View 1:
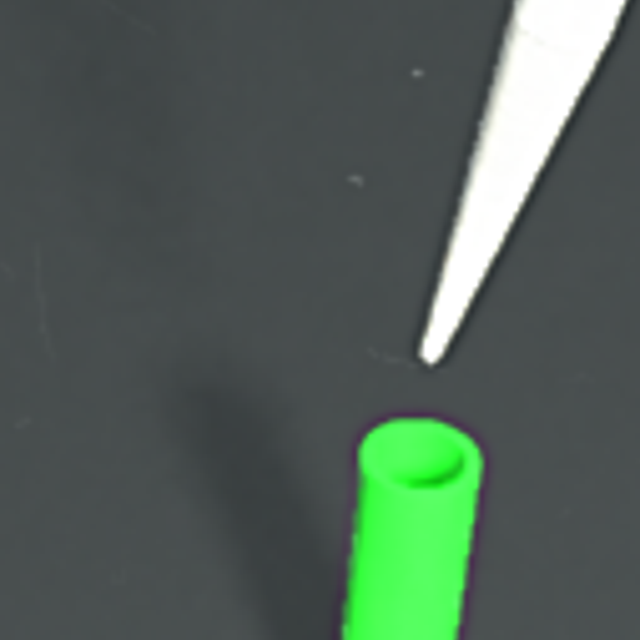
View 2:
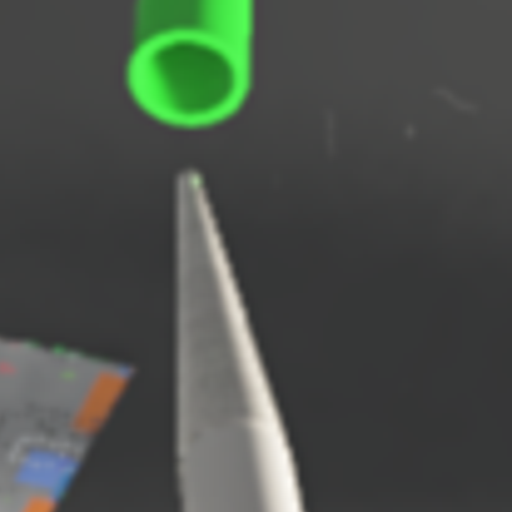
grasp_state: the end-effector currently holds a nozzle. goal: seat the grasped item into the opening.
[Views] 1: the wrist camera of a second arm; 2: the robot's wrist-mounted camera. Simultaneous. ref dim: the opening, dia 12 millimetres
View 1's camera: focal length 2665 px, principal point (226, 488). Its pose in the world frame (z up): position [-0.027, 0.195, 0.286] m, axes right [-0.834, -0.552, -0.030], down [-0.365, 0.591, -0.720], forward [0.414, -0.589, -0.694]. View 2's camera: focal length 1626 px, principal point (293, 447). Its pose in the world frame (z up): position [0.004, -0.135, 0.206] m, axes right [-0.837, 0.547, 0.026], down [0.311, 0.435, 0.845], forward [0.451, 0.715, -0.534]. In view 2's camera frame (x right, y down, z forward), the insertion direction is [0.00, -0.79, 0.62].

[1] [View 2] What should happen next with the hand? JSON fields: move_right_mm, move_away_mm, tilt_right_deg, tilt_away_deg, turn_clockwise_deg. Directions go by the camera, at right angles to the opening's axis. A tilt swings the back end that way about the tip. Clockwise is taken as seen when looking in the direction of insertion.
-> {"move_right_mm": -0.7, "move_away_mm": -0.9, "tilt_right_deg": -7, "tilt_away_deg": 9, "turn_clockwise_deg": 0}
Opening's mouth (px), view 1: (420, 458)
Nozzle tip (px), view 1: (429, 353)
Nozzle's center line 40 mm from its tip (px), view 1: (533, 88)
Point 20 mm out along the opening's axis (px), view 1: (437, 330)
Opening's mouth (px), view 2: (188, 78)
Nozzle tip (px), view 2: (187, 178)
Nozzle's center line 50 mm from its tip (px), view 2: (234, 469)
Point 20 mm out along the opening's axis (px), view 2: (181, 188)
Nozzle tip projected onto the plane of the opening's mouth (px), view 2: (193, 84)
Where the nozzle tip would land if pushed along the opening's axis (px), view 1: (415, 463)
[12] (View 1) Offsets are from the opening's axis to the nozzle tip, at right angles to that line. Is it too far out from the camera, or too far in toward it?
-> Too far in toward the camera, 1 mm.
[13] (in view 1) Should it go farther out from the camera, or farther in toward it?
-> Farther out from the camera, 1 mm.
